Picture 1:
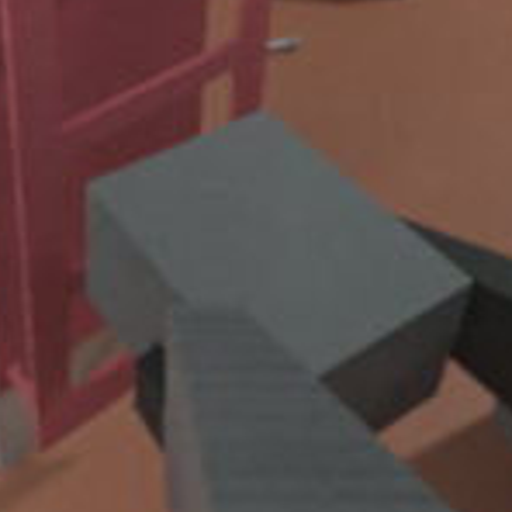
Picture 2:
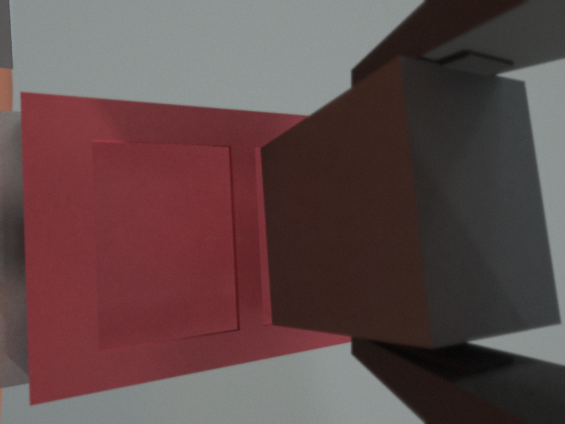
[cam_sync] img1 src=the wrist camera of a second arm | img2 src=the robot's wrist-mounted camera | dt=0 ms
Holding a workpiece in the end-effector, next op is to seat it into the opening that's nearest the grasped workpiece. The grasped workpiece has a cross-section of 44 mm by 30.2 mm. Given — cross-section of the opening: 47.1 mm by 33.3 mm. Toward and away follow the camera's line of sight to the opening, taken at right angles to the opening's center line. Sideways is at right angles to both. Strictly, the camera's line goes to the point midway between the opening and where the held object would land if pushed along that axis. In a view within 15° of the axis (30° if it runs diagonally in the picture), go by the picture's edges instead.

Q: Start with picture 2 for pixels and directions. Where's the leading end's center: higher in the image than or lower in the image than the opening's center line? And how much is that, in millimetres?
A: 0 mm
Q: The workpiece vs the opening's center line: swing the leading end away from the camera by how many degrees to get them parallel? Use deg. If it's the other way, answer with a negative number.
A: 0
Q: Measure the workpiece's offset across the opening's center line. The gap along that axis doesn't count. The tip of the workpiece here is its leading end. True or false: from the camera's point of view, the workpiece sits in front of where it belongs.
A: True
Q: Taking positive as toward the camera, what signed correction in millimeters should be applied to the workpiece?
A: -3 mm
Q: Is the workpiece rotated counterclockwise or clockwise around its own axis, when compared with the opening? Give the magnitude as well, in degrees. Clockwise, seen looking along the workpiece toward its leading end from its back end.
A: Clockwise, 2°
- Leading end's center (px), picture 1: (176, 199)
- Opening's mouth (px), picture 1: (154, 170)
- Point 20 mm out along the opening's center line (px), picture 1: (221, 228)
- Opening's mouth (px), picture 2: (313, 232)
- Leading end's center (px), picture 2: (317, 232)
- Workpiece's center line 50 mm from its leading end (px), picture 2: (474, 199)
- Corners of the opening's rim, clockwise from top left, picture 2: (254, 146), (356, 151), (365, 310), (263, 326)
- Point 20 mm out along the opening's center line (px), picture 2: (356, 231)
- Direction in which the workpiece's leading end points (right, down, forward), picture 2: [-0.46, 0.15, 0.88]
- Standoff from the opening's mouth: 7 mm
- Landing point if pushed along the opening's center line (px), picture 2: (304, 233)
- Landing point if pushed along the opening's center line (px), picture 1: (154, 180)
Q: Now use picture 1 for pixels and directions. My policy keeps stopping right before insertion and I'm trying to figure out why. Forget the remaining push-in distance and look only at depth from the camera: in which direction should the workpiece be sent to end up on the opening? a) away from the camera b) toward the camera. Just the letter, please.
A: b
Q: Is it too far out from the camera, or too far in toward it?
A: Too far out from the camera, 2 mm.
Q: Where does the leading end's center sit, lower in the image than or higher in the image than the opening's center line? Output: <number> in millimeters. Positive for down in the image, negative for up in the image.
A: 2
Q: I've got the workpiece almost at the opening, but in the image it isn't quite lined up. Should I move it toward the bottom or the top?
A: top
